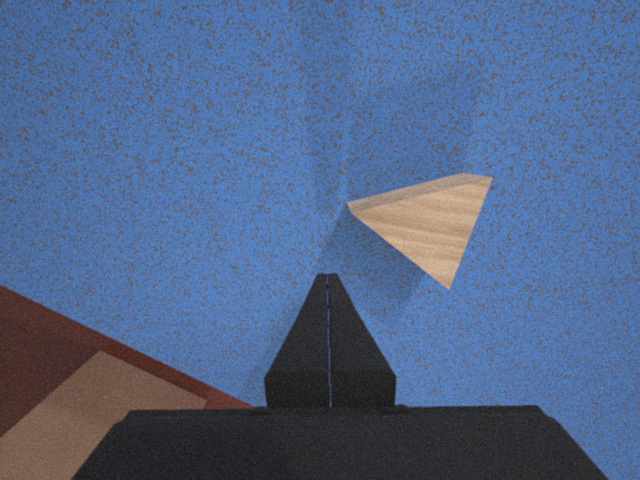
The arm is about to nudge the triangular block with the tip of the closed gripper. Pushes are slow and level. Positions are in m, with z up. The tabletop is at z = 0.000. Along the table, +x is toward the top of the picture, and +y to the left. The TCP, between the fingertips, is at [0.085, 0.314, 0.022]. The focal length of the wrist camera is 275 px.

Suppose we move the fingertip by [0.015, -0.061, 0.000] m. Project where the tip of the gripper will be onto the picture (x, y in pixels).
[434, 256]

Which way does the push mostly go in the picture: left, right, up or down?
right

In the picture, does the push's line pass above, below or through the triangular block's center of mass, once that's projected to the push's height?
Below it

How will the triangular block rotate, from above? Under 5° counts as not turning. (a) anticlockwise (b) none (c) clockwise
a

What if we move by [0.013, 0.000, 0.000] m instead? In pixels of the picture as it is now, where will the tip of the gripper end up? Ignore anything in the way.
[327, 257]

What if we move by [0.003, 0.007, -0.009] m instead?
[315, 267]

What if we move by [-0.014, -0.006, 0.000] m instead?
[336, 300]

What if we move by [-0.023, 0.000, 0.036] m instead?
[327, 353]
